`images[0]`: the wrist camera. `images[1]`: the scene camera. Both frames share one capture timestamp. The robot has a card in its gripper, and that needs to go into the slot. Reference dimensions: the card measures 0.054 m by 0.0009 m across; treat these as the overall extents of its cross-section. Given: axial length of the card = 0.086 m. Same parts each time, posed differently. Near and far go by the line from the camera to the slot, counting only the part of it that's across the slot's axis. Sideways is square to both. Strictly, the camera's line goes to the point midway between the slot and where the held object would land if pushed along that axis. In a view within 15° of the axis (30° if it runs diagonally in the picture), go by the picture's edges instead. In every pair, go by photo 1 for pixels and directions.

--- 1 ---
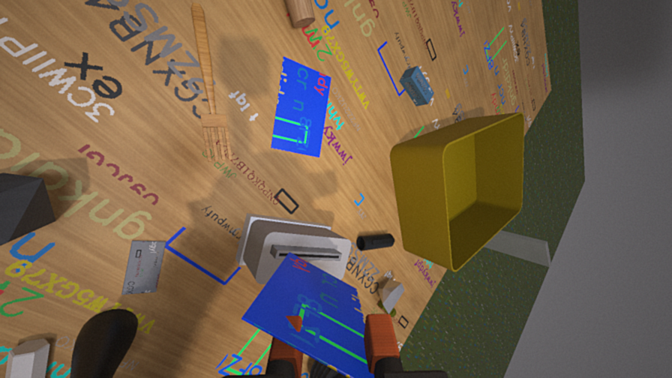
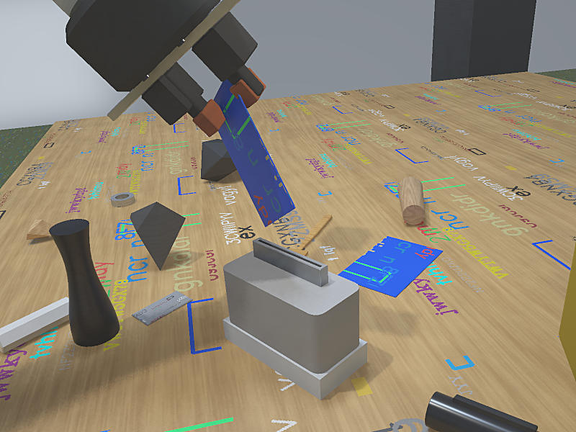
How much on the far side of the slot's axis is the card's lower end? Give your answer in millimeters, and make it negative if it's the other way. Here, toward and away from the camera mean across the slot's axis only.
-2

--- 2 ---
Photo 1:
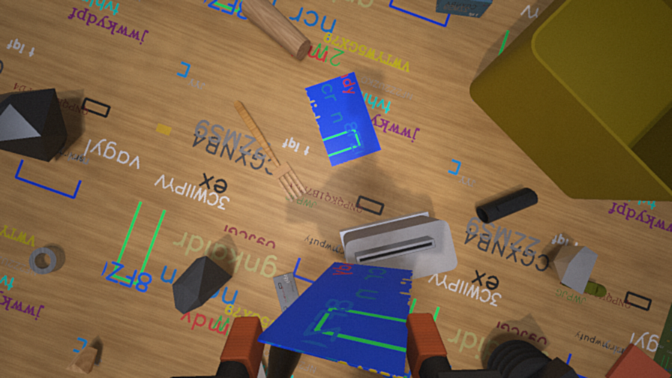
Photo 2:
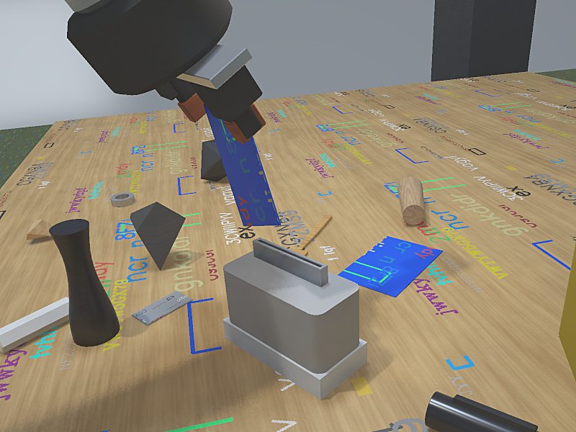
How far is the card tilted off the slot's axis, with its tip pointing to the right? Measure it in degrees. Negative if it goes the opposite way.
21
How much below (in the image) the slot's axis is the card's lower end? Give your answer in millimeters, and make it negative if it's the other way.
6

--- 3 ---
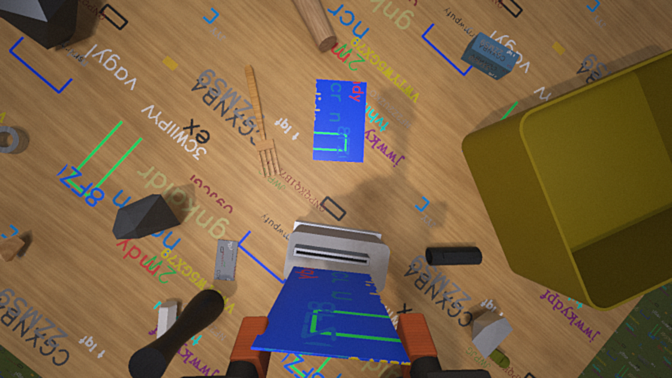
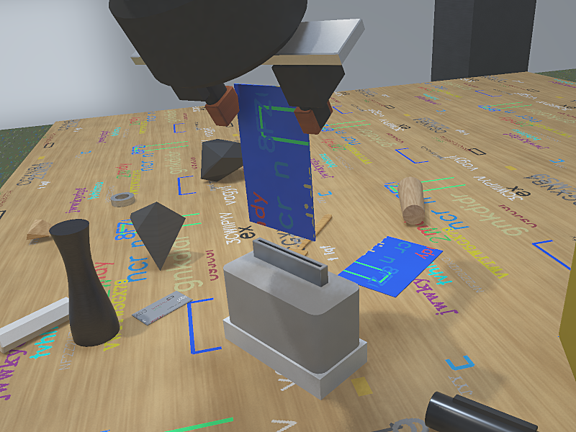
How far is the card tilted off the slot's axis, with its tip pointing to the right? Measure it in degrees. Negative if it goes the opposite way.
2
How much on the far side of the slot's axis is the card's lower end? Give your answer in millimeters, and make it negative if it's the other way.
5

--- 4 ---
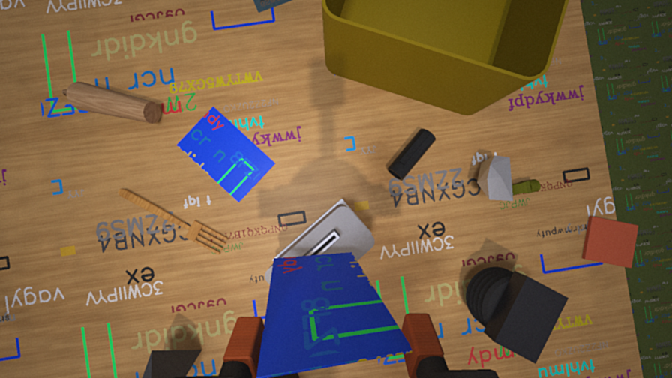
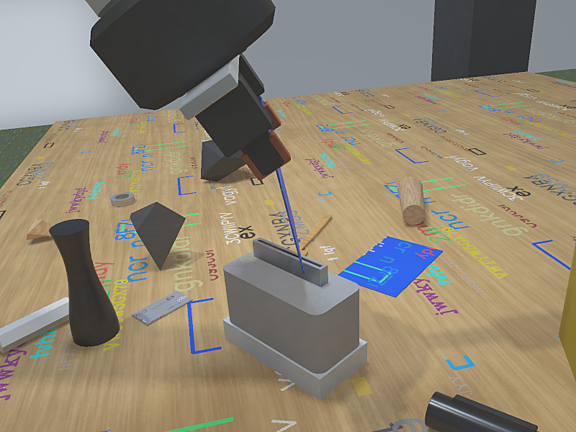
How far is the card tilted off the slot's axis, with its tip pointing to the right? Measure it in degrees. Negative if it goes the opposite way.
-13
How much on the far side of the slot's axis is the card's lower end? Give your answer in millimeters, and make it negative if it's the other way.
-8

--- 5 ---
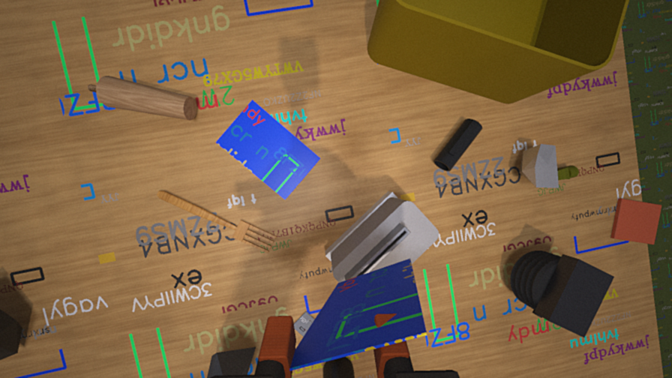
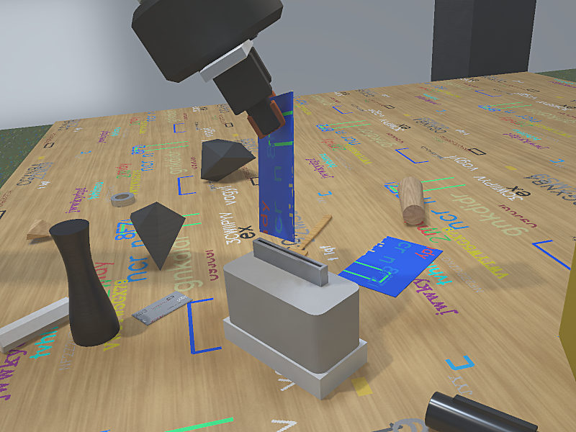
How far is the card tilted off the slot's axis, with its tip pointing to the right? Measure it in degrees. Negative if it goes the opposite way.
18
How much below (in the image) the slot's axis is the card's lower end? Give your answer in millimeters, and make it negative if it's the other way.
7

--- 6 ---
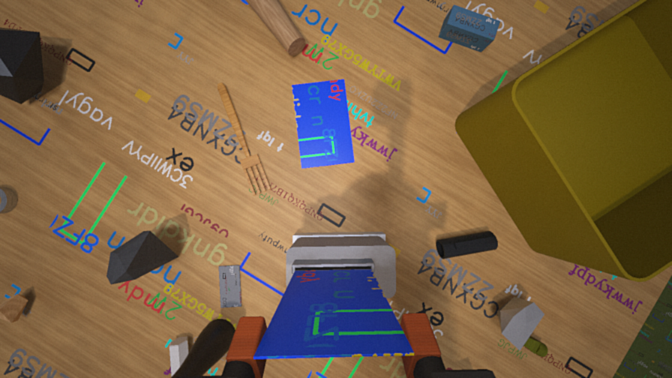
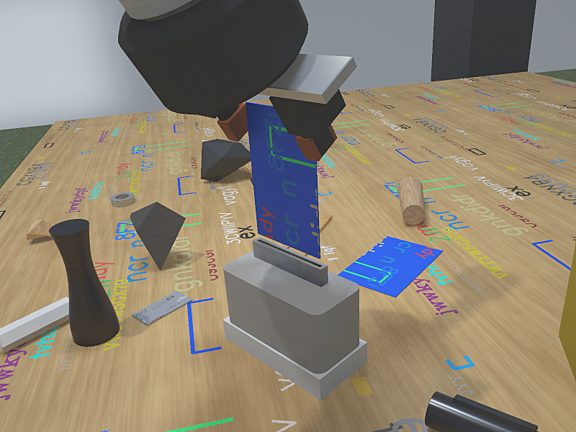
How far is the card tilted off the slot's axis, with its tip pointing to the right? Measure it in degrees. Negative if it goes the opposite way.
0
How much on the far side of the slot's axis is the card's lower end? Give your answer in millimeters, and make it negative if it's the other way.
0
